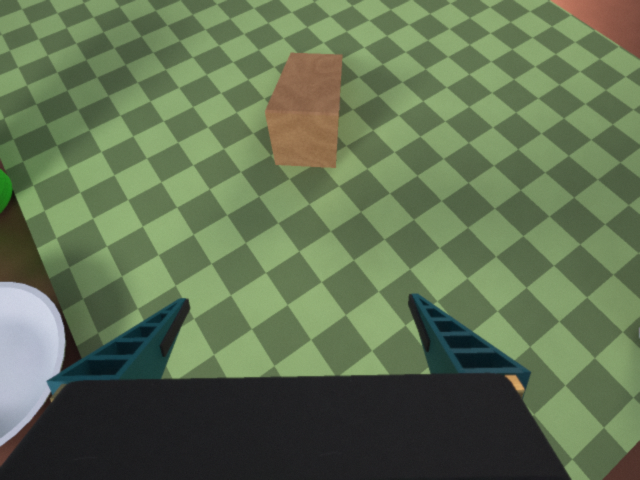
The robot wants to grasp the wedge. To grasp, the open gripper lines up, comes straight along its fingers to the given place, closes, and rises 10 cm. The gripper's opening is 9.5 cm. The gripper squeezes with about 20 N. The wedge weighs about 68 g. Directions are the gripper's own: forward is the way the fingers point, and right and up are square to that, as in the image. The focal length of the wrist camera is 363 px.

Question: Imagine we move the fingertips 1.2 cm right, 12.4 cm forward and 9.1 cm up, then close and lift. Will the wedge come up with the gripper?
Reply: No

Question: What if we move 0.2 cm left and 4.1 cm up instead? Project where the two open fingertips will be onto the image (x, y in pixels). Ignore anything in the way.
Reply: [165, 216] and [411, 211]

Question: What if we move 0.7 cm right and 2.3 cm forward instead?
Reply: [218, 275] and [411, 271]
